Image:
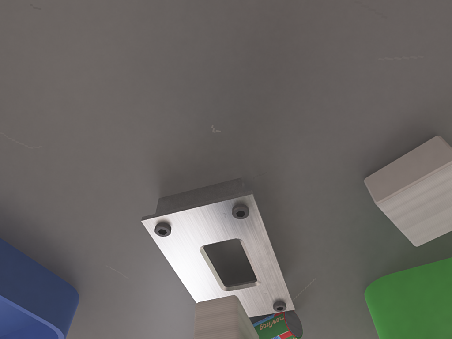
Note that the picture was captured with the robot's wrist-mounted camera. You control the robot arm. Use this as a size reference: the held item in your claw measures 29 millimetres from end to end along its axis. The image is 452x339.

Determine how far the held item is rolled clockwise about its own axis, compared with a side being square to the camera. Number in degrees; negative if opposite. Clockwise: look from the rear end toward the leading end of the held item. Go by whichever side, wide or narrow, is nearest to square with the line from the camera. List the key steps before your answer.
Across its leading end, its midline runs from (211, 323) to (246, 316)
Square to the camera, that would run from (210, 320) to (247, 319)
So it's rolled about 17° counterclockwise
Answer: -17

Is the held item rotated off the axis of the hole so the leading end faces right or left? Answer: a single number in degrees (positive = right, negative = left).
-1

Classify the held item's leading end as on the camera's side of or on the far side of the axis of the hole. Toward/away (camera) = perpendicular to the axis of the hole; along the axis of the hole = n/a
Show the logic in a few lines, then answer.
Leading end at (228, 319), hole at (231, 266)
Gap along the axis ≈ 23.0 mm
Pushed straight in, it lands at (227, 259)
Its miss has a component of 7.1 px towards the camera
Scale that way ≈ 1.69 px/mm
Offset = 7.1 / 1.69 = 4.2 mm
Answer: camera's side

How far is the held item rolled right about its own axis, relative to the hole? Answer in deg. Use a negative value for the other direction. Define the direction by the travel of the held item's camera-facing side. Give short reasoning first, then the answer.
Across its leading end, its midline runs from (211, 323) to (246, 316)
Matched to the hole, that would run from (211, 323) to (246, 316)
So it's rolled about 0°
Answer: 0
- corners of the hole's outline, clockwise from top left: (201, 248), (238, 240), (258, 283), (225, 290)
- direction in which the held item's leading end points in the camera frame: [-0.01, -0.61, 0.79]
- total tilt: 1 degree
